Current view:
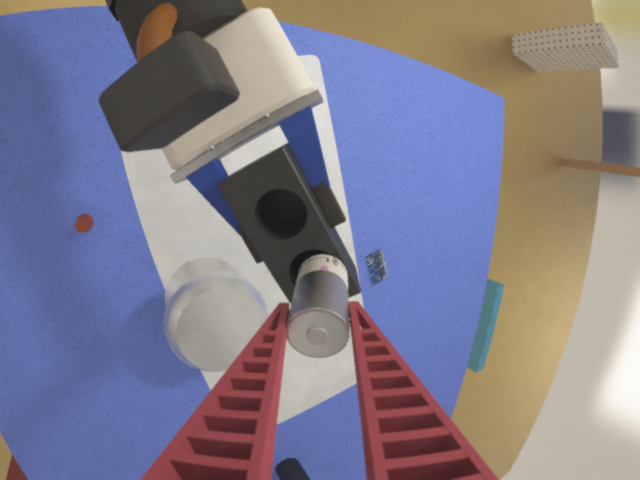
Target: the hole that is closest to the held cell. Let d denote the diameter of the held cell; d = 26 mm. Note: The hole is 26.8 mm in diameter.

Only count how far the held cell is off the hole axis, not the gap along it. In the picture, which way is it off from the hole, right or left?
right
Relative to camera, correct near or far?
Near
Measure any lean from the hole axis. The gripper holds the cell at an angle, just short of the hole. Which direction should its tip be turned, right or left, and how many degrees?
Left, 3 degrees
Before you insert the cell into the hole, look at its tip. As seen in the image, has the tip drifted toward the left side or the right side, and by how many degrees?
The right side, 3 degrees
